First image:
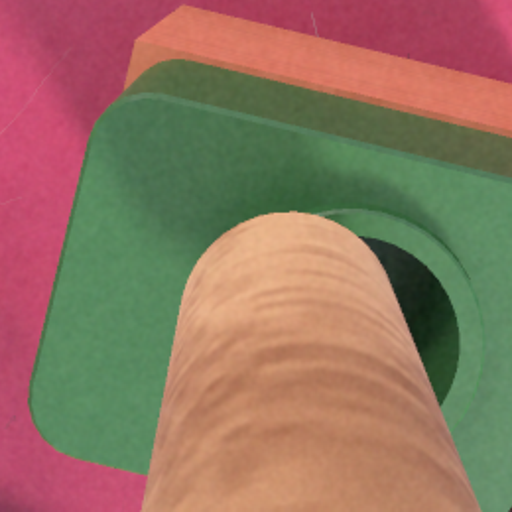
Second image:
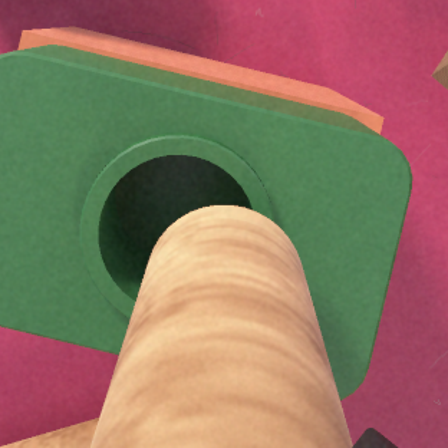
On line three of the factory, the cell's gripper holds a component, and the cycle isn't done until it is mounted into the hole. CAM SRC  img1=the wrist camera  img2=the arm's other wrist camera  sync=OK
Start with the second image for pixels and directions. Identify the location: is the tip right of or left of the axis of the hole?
right
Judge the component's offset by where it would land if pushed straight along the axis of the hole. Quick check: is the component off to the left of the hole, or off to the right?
It's off to the right.
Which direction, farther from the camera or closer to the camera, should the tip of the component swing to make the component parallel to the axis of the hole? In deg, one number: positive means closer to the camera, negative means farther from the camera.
-1
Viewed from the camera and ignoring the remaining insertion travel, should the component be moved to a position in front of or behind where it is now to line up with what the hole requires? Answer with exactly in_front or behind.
in_front
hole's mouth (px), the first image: (351, 344)
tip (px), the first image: (288, 321)
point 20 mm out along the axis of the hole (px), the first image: (362, 427)
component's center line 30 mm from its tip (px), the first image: (301, 457)
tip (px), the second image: (224, 283)
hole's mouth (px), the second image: (177, 234)
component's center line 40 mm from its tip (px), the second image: (222, 432)
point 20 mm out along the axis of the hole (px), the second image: (173, 276)
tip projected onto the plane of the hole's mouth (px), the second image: (223, 268)
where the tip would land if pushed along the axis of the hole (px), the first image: (288, 297)
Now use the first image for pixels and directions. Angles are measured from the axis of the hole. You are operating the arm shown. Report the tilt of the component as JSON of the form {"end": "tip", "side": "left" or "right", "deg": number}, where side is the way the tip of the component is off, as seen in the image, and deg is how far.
{"end": "tip", "side": "left", "deg": 3}
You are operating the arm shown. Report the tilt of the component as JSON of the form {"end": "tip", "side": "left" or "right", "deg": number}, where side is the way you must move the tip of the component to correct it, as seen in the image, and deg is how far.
{"end": "tip", "side": "right", "deg": 3}
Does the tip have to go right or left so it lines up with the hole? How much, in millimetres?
right, 7.1 mm
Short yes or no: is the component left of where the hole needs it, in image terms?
Yes
